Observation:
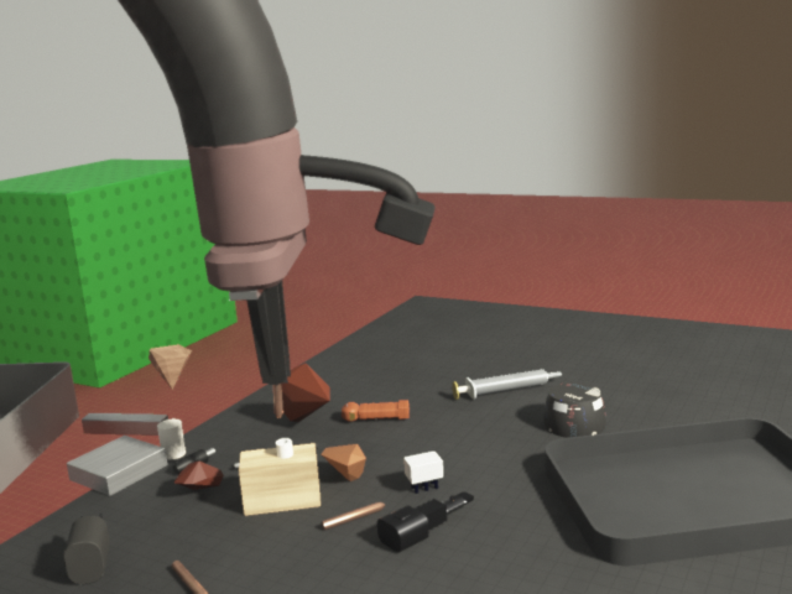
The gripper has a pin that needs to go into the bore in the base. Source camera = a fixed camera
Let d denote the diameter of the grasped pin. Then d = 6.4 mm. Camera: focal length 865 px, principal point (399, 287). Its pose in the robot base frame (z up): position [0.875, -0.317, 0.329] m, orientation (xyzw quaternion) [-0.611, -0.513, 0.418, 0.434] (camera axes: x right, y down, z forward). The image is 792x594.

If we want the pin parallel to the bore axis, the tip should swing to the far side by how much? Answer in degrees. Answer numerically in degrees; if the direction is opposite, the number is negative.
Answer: 8
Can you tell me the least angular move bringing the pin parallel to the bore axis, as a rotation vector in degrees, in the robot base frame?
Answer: [2, 8, 0]
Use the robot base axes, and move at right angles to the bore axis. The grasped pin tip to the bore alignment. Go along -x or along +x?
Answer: -x
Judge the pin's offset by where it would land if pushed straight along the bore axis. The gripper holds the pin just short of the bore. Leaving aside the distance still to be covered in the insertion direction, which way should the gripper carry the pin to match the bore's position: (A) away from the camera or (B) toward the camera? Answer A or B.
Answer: A
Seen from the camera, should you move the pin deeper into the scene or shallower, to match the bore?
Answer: Deeper
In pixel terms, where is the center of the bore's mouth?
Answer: (283, 441)
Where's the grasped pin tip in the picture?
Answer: (279, 417)
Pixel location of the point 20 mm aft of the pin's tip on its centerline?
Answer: (277, 391)
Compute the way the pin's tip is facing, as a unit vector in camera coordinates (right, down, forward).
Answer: [0.04, 0.99, 0.13]
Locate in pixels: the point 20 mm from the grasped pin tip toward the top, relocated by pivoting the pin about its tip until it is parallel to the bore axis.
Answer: (276, 392)
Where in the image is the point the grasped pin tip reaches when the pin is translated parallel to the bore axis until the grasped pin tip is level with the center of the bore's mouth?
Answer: (282, 444)
